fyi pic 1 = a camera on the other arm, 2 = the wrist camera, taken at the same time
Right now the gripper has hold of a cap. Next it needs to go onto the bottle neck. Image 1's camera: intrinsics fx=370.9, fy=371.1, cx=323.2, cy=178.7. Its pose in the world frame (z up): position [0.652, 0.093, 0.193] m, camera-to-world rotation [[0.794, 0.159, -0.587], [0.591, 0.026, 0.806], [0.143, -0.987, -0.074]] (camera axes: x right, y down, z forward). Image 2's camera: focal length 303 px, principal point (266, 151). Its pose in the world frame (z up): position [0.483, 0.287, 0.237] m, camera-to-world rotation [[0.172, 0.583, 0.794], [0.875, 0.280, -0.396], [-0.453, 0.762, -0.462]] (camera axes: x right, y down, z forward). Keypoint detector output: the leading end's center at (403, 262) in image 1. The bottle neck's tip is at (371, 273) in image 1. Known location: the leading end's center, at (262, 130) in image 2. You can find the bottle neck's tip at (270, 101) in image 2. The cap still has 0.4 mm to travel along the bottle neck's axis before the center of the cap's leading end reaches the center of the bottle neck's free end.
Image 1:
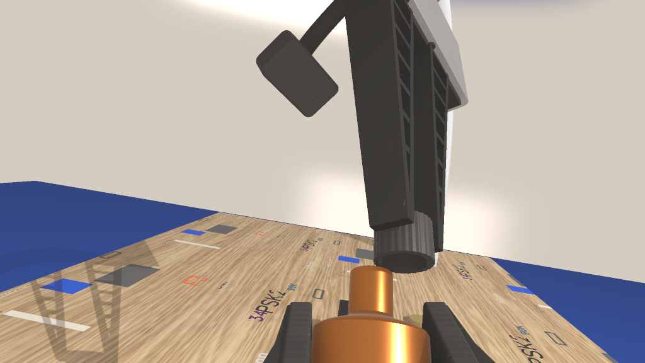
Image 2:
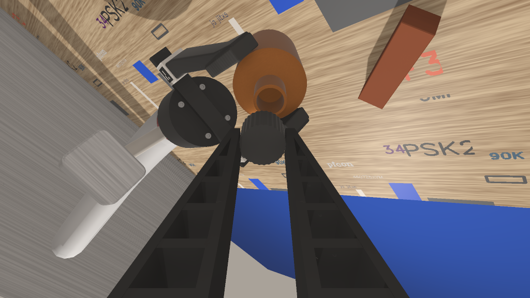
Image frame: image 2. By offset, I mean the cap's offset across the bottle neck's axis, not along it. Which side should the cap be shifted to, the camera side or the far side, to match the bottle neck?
The camera side, 15.7 mm.
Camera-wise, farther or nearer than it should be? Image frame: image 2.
Farther
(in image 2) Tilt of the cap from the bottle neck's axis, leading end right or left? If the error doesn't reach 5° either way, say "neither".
neither
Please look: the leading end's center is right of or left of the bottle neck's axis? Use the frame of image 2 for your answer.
left
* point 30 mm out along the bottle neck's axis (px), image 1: (372, 207)
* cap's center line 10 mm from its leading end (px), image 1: (403, 237)
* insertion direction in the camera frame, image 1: [-0.09, 0.82, -0.56]
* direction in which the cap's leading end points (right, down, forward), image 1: [-0.09, 0.82, -0.56]
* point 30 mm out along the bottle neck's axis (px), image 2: (271, 128)
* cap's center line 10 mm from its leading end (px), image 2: (262, 139)
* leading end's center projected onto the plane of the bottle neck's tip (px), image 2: (263, 129)
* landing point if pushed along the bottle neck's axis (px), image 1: (403, 263)
